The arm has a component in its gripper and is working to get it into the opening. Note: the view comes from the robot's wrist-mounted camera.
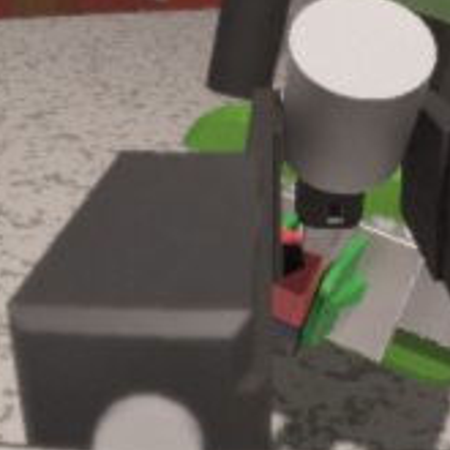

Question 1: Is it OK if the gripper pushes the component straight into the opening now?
Not yet. Swing the component's tail end 4 deg left, pivoting on its tip. Roll it 26 deg clockwise, as seen from its tail end. Shift the component 6.4 mm left and 2.0 mm away from the camera. Then slide it straight in.
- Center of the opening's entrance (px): (286,258)
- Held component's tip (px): (319,239)
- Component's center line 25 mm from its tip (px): (336,168)
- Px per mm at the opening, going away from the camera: 4.2
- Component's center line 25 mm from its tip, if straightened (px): (326,164)
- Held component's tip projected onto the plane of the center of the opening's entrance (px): (316,269)
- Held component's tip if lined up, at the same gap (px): (287,228)
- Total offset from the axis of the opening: 6.8 mm
